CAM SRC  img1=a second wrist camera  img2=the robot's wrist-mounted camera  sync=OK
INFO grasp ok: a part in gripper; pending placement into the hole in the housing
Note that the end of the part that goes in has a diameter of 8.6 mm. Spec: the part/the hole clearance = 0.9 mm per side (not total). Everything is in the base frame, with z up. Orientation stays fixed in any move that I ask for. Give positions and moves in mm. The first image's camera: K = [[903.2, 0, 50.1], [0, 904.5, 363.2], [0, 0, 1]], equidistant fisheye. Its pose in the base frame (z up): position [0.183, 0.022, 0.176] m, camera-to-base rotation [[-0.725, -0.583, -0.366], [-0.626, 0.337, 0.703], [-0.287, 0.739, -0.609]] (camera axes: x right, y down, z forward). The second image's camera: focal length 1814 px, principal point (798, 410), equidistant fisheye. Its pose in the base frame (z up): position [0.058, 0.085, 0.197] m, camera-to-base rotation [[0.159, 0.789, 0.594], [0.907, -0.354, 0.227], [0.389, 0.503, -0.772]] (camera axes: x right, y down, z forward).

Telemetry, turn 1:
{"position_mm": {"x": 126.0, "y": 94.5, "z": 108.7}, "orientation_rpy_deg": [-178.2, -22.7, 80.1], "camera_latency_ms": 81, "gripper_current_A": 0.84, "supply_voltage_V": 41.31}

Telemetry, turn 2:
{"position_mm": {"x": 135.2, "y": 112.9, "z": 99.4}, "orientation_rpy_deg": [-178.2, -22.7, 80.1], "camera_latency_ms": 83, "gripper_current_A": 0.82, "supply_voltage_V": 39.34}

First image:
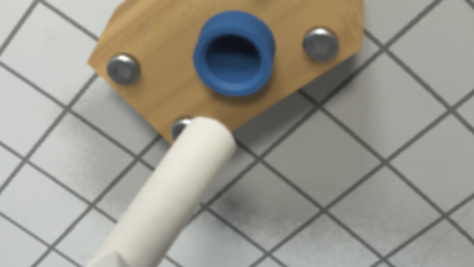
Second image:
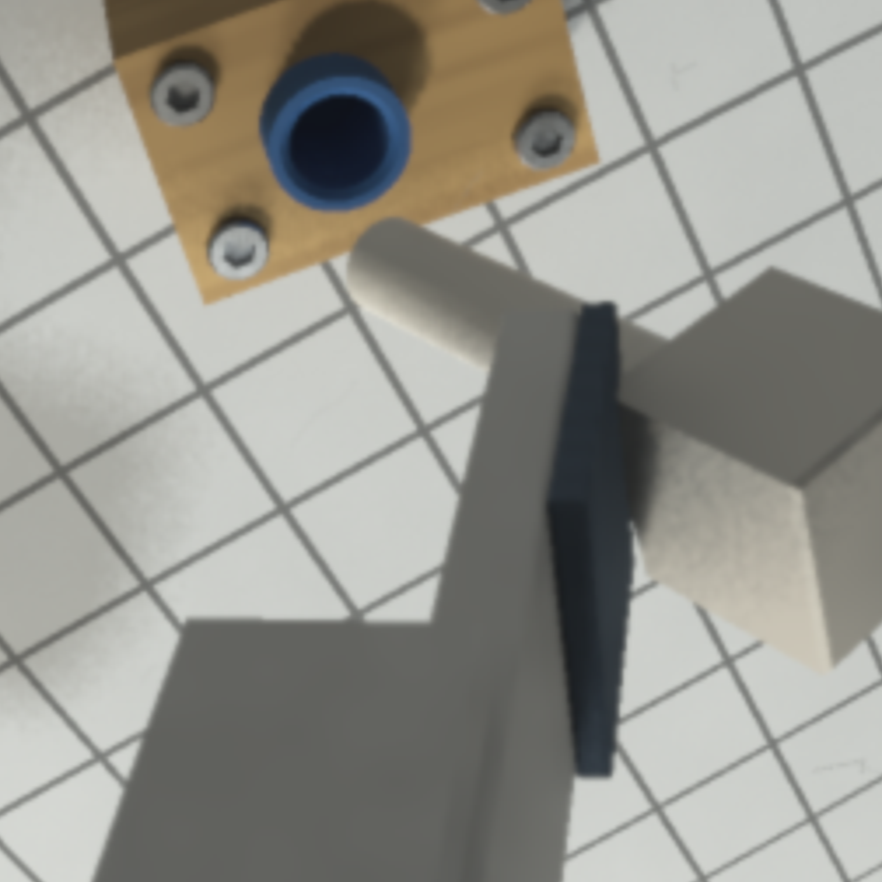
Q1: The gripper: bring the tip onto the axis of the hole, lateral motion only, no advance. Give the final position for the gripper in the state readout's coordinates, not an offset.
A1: {"x": 134.8, "y": 114.0, "z": 99.4}
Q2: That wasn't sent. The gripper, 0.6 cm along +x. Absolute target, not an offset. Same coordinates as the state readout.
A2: {"x": 141.2, "y": 112.9, "z": 99.4}
